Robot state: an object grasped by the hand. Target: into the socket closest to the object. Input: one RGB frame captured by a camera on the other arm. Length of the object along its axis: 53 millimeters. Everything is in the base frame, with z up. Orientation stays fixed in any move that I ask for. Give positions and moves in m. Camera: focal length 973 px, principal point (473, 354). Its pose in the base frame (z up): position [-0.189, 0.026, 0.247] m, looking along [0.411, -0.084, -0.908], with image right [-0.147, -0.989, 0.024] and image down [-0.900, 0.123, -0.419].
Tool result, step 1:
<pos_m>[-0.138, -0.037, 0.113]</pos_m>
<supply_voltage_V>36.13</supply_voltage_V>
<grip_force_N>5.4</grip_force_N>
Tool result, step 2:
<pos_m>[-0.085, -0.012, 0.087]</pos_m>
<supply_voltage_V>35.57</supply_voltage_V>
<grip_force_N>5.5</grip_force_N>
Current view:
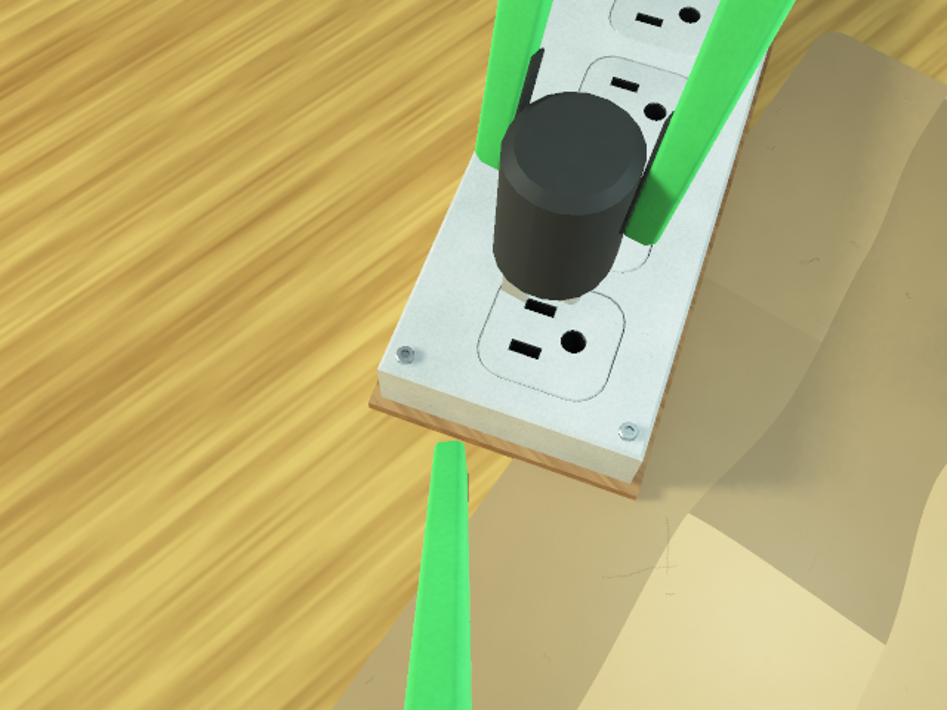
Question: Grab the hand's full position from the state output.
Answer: [-0.085, -0.012, 0.087]
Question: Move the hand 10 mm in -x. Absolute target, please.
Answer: [-0.095, -0.012, 0.087]
